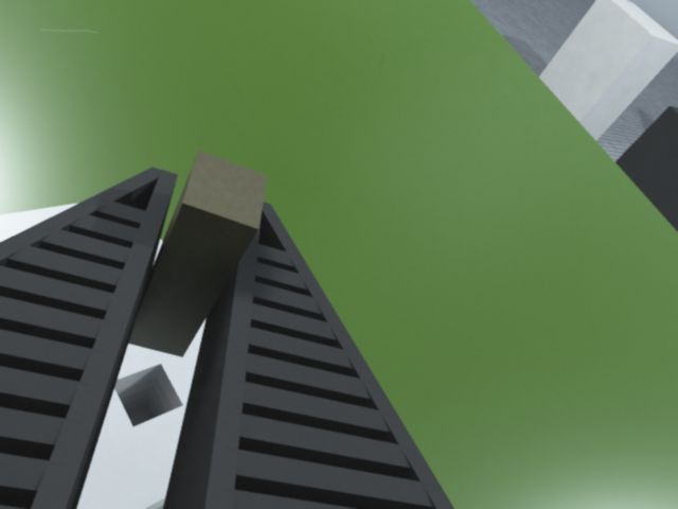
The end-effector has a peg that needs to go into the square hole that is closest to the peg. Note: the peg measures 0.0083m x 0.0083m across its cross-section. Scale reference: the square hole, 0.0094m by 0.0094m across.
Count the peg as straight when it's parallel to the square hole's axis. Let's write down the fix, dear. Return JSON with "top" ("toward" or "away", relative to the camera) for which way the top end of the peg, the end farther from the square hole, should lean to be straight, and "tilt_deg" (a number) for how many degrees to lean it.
{"top": "away", "tilt_deg": 5}

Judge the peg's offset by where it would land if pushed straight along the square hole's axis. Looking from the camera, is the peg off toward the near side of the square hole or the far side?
Near side

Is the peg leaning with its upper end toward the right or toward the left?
Its upper end is leaning toward the right.

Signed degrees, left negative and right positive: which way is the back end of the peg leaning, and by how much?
+4°

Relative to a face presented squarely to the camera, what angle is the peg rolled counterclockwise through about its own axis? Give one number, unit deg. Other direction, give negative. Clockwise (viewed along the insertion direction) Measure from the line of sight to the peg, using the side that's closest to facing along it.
9
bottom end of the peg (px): (161, 326)
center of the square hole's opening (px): (147, 393)
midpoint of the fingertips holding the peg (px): (198, 230)
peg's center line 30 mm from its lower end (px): (221, 202)
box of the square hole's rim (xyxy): [111, 363, 183, 427]
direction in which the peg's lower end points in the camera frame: [-0.45, 0.55, 0.70]
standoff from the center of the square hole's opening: 23.0 mm
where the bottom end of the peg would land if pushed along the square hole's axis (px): (138, 397)
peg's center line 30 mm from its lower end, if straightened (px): (208, 182)
